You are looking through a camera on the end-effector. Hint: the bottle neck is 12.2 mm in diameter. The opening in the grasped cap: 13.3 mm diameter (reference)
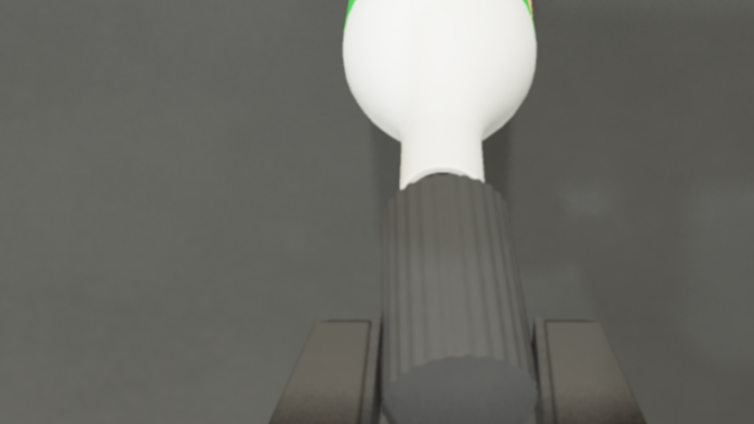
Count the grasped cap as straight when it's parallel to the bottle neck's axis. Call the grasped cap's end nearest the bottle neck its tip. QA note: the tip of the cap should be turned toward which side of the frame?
Right
